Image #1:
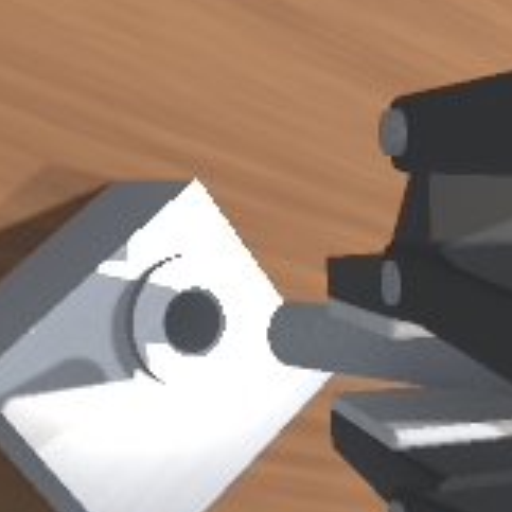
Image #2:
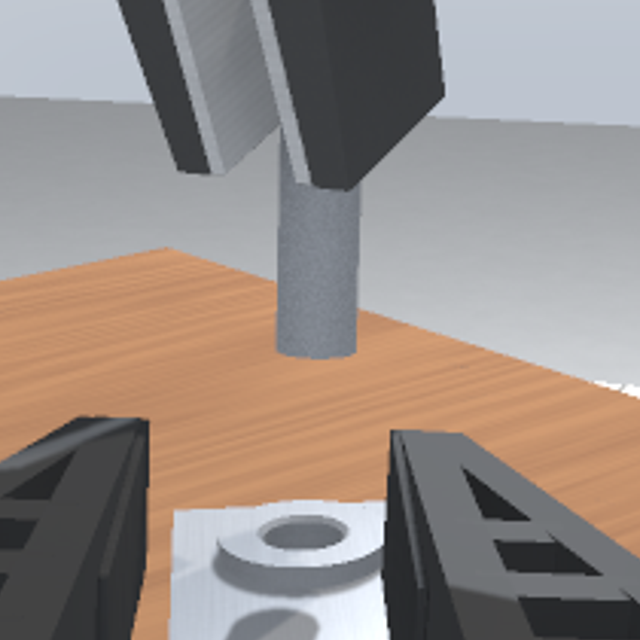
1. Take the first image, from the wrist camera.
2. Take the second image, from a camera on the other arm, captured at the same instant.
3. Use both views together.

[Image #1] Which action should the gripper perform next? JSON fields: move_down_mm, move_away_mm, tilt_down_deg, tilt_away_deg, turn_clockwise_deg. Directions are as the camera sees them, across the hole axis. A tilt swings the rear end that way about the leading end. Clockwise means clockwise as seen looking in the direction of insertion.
{"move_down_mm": 1.5, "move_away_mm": -4.4, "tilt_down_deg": 2, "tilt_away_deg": -6, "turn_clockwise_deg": 0}
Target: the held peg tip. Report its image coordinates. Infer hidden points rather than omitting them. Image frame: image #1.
[294, 332]
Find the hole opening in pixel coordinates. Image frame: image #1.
[194, 322]
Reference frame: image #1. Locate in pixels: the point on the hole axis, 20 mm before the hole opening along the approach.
[256, 335]
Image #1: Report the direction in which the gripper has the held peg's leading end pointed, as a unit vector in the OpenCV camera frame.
[-0.72, 0.11, 0.68]
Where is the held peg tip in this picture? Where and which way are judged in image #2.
[316, 350]
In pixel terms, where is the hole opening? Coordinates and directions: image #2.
[303, 532]
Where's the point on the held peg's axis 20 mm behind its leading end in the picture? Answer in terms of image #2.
[319, 195]
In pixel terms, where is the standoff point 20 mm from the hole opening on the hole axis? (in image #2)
[299, 387]
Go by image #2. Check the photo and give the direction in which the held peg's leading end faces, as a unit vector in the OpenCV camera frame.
[-0.02, 0.97, 0.25]
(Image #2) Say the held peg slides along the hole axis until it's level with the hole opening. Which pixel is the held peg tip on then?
[320, 520]
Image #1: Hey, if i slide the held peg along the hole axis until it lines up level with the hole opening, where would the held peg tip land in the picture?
[218, 318]
